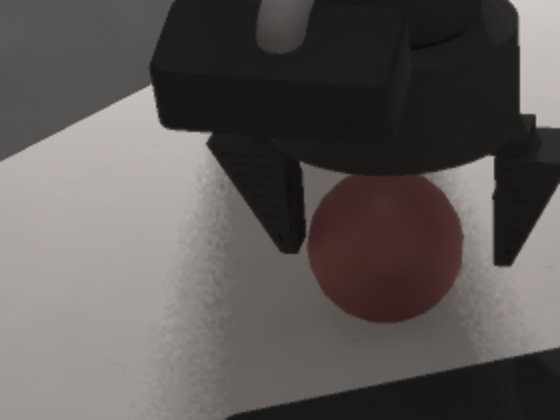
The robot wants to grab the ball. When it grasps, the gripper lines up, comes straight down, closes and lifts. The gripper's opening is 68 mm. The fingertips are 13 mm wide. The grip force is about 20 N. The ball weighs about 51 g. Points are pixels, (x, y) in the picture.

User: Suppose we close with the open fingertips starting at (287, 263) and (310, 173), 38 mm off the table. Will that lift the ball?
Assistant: No.
